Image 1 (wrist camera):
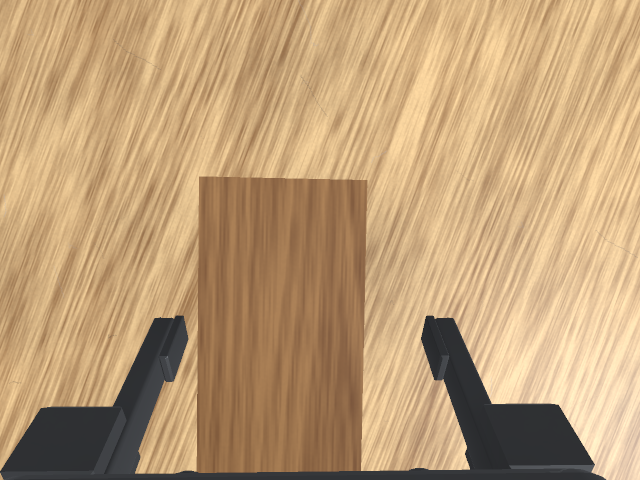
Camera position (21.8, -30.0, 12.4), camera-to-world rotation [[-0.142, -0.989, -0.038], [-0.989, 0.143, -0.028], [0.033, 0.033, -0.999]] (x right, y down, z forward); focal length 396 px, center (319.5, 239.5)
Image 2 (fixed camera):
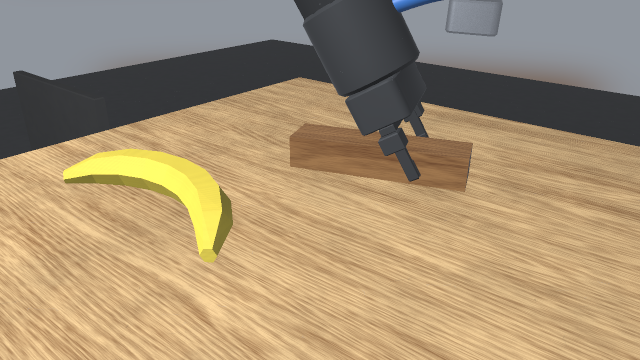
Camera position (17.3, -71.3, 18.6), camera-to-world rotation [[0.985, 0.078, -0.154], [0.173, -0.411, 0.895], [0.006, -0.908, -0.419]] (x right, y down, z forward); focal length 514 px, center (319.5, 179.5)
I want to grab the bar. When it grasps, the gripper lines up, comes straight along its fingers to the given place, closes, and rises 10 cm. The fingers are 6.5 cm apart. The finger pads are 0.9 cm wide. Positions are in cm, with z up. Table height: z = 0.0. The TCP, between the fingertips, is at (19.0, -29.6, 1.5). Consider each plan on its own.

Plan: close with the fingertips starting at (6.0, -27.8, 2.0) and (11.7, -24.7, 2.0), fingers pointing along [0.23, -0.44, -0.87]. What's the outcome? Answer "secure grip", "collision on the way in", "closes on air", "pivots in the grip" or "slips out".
slips out

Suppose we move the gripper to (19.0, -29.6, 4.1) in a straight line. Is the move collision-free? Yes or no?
Yes

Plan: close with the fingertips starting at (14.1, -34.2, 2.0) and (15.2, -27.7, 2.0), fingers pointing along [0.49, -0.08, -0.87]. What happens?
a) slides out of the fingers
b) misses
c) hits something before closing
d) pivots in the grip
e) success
c

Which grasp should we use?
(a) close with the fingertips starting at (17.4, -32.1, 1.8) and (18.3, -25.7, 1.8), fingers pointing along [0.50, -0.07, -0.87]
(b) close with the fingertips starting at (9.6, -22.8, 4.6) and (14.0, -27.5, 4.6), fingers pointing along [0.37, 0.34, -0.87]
(a)

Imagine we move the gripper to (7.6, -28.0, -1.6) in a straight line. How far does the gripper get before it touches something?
About 5.2 cm

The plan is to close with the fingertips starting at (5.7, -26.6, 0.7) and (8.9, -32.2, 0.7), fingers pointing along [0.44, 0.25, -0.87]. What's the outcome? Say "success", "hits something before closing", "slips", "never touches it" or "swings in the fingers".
slips
